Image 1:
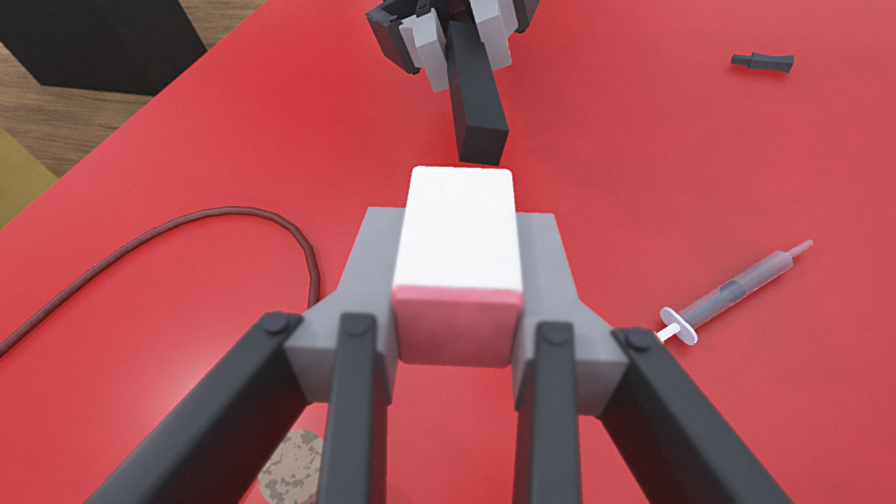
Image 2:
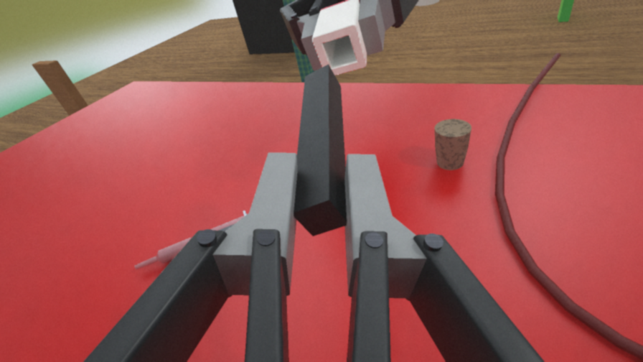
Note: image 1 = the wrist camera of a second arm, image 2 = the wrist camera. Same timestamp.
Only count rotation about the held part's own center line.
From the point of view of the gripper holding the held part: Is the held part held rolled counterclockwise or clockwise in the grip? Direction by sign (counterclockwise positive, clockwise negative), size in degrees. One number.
30
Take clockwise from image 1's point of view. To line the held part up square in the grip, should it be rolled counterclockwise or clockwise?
counterclockwise
